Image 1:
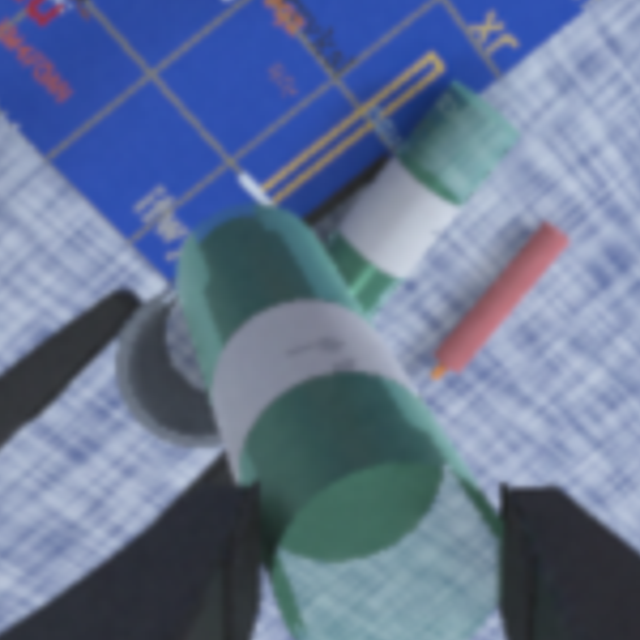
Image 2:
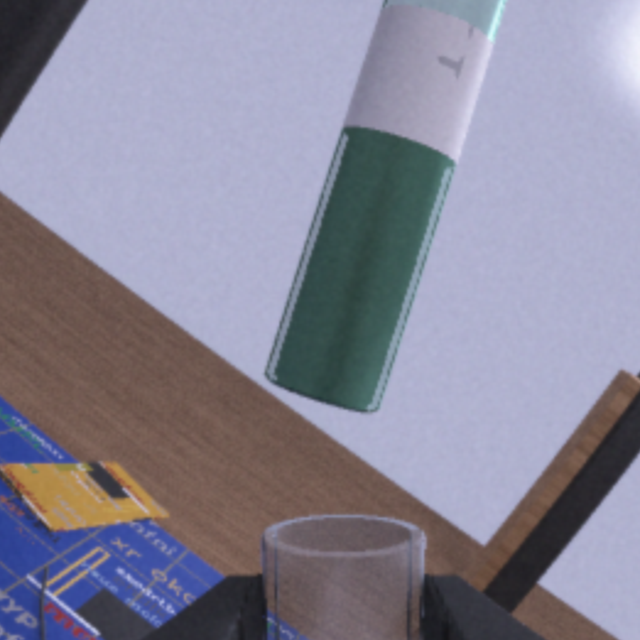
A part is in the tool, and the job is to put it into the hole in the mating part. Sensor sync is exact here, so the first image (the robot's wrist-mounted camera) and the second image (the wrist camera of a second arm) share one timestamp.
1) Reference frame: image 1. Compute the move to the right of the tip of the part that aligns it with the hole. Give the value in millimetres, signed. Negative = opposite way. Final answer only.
-13.2
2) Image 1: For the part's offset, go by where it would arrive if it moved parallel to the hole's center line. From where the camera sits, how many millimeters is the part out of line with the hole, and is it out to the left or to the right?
13.2 mm, to the right
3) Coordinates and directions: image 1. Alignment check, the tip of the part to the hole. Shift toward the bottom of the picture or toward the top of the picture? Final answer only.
Down
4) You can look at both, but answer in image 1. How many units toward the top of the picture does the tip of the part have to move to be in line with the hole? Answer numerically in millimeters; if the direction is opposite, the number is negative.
-21.0
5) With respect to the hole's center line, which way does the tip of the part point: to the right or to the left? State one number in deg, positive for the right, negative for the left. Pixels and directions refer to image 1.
-13
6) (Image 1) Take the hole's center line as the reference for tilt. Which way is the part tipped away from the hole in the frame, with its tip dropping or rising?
rising
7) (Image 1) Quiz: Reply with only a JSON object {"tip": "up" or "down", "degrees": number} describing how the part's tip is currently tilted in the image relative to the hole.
{"tip": "up", "degrees": 12}
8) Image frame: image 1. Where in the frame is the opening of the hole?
(196, 367)
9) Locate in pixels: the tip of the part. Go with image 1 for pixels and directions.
(250, 274)
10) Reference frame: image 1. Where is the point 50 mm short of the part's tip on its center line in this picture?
(294, 368)
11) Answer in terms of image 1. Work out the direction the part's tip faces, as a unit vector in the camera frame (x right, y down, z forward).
[-0.21, -0.17, 0.96]
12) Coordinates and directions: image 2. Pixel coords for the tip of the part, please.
(320, 396)
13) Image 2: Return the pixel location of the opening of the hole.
(343, 533)
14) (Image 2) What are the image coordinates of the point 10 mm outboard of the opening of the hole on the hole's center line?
(342, 485)
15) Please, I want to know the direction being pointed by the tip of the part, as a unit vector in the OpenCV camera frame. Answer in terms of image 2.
[-0.30, 0.95, 0.05]
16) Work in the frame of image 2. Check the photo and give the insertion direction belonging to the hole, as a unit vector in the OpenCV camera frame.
[0.00, 1.00, 0.06]
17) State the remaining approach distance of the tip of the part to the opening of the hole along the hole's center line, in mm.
25.5 mm
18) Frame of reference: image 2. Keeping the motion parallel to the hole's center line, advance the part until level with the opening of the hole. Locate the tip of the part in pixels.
(320, 506)
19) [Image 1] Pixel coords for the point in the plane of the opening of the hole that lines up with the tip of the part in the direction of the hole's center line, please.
(262, 263)
